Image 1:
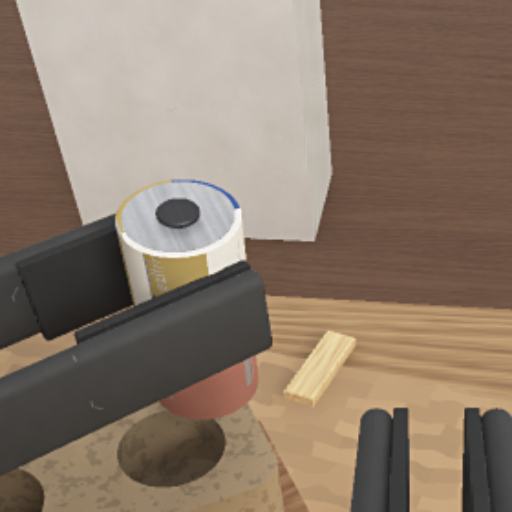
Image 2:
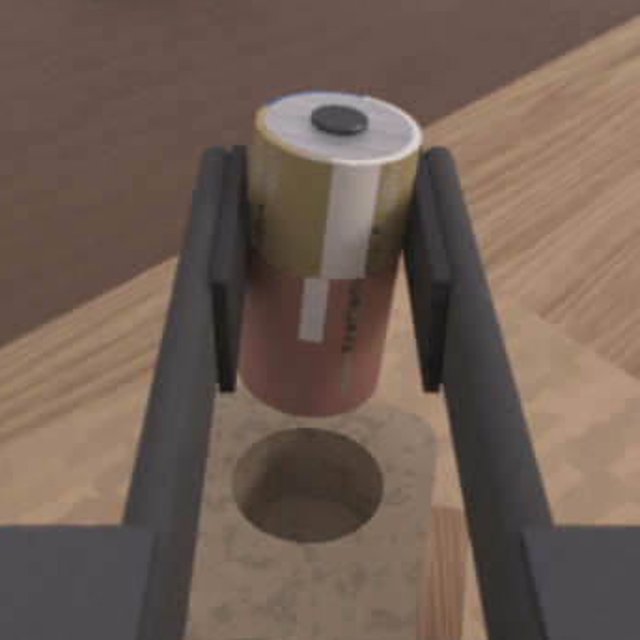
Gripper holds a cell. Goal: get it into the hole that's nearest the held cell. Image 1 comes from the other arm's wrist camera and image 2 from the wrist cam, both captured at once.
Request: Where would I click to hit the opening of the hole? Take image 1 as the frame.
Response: (171, 446)
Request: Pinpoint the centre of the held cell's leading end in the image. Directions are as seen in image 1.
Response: (206, 381)
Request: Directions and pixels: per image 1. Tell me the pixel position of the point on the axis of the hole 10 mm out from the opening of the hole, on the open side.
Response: (164, 419)
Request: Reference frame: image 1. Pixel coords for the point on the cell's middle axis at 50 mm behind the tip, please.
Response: (178, 215)
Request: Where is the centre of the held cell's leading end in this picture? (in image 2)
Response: (308, 369)
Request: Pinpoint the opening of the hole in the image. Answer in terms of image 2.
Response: (307, 481)
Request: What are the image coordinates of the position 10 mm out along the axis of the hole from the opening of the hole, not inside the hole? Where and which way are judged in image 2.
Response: (309, 441)
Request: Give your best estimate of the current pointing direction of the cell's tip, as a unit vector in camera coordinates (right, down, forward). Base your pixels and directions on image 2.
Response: [-0.10, 0.85, 0.52]
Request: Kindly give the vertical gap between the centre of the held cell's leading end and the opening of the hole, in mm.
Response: 15.1 mm
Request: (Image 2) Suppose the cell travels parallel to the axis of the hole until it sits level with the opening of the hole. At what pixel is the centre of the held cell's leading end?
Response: (306, 430)
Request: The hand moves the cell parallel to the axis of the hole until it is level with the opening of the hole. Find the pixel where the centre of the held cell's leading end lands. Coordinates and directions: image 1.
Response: (215, 424)
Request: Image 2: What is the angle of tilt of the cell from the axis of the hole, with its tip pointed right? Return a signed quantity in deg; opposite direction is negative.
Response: -4
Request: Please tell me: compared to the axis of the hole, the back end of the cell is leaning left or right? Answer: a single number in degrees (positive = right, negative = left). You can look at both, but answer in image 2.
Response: 4
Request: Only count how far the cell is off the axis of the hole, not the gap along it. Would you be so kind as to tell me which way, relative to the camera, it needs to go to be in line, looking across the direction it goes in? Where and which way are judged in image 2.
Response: Toward the camera
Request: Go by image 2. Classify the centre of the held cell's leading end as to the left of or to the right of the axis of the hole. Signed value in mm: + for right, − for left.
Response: -0.5
